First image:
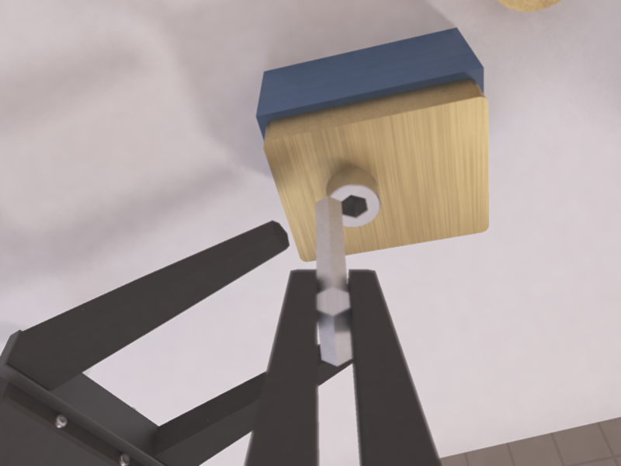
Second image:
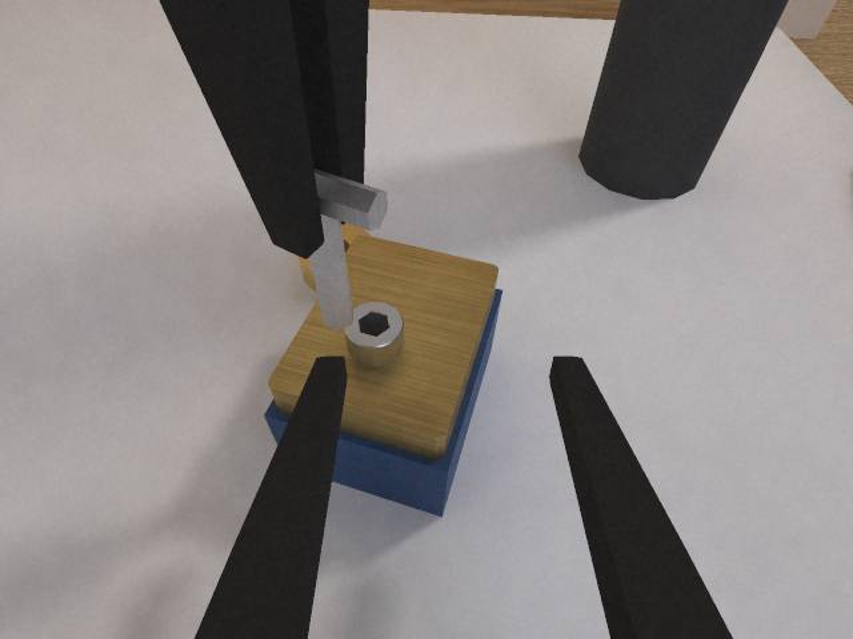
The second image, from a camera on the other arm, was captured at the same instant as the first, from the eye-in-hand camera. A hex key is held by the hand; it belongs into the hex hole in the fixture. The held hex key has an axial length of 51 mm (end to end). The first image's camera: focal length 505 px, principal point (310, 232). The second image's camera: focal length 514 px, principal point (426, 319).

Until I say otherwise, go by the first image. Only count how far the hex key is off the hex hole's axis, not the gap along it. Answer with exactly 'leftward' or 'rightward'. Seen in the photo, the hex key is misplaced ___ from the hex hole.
leftward
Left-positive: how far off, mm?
8.4 mm
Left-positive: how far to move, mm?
-8.4 mm
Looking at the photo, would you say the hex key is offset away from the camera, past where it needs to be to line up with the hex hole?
No
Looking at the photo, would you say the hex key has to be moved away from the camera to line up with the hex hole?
Yes
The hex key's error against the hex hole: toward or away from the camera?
Toward
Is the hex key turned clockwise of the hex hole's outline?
Yes.
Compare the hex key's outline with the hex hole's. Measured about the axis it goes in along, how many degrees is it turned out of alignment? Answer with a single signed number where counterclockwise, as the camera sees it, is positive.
-8 degrees
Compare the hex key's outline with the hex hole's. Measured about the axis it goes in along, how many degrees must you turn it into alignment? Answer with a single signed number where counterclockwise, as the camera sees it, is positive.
+8 degrees
